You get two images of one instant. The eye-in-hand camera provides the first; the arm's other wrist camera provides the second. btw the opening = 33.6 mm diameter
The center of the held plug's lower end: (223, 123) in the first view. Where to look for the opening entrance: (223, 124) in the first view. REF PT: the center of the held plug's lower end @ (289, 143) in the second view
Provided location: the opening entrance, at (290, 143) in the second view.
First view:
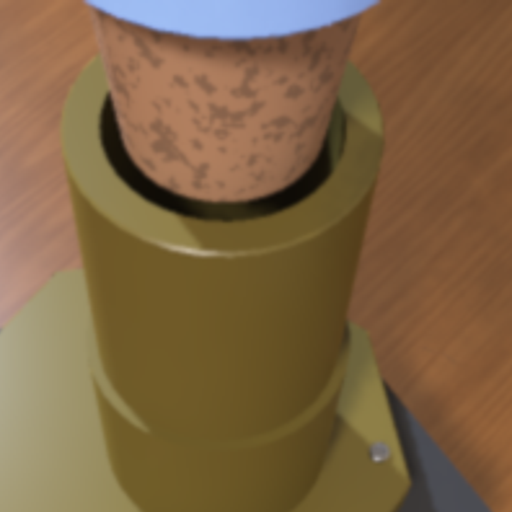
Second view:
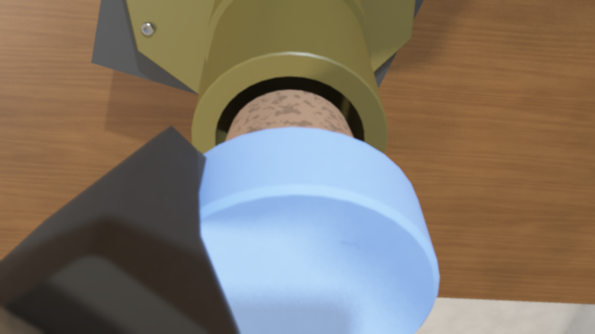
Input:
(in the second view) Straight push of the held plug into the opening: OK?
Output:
Yes. It's lined up and straight, so slide it straight in.
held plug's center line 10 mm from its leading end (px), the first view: (224, 53)
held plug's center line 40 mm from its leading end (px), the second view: (293, 279)
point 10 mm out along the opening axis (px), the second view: (290, 170)
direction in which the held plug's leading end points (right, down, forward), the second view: [-0.03, -0.61, 0.80]
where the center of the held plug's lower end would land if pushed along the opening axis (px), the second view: (289, 143)
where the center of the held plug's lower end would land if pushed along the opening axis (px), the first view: (223, 124)

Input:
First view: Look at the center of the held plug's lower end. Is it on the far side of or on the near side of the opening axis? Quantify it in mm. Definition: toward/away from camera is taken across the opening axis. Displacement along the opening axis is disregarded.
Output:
near side, 0.1 mm
